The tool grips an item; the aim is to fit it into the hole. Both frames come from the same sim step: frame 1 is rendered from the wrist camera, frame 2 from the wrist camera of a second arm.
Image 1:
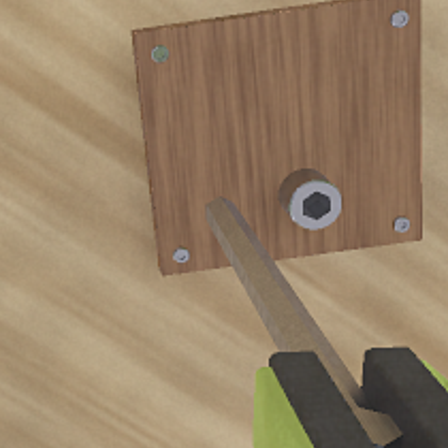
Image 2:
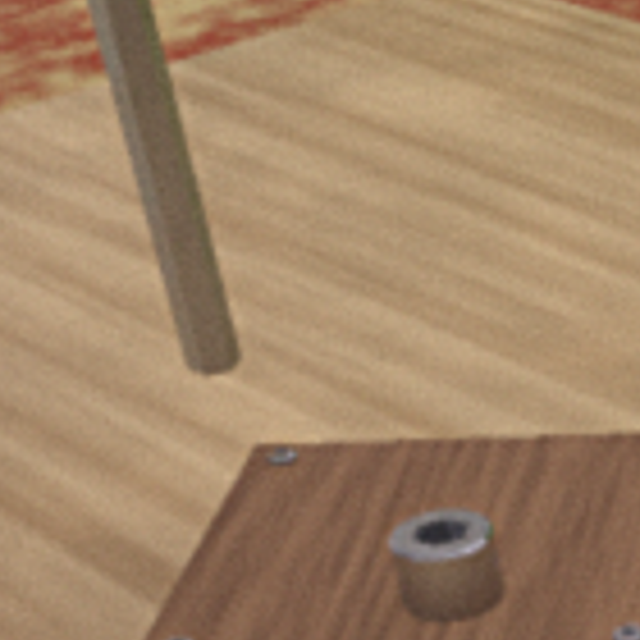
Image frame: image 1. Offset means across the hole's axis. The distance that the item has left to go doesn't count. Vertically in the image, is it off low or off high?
High
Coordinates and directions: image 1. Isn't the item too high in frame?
Yes
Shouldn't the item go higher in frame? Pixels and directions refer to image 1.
No
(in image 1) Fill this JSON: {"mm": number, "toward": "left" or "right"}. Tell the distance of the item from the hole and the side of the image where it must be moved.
{"mm": 28, "toward": "right"}
